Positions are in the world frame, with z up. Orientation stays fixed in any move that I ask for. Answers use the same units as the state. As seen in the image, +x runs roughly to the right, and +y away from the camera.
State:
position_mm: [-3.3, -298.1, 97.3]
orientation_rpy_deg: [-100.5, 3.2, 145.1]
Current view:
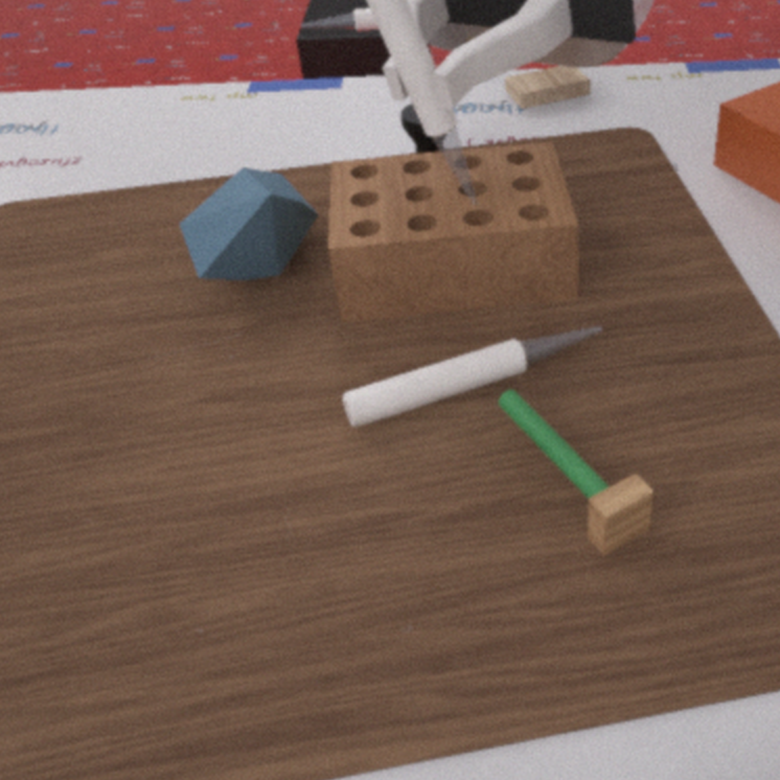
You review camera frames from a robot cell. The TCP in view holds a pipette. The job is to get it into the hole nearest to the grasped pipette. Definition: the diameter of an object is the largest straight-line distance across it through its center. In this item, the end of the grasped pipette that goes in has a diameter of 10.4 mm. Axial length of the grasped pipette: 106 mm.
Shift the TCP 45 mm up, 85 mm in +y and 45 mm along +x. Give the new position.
[41.7, -213.1, 142.3]
